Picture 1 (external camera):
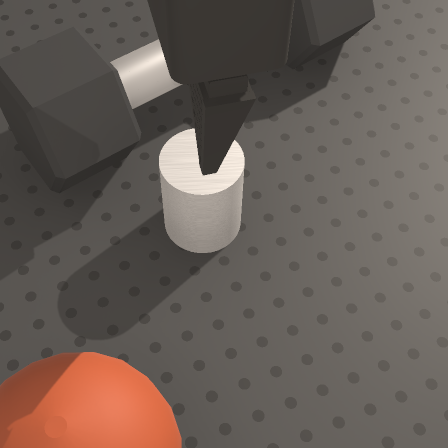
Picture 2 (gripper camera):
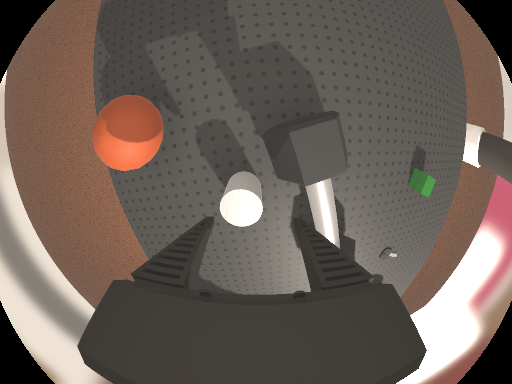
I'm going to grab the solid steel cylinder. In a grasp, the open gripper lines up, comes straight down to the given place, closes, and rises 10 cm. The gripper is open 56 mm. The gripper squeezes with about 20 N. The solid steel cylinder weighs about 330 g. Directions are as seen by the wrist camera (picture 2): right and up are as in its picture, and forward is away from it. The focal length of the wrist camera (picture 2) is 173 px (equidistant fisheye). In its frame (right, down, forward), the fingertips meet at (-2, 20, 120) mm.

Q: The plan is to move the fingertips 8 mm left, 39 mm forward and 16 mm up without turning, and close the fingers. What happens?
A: It's held firmly, and lifts cleanly.

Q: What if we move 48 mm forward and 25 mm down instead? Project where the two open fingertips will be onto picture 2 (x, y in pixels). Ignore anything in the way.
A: (226, 236) and (282, 237)

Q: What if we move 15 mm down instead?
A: (215, 240) and (292, 241)
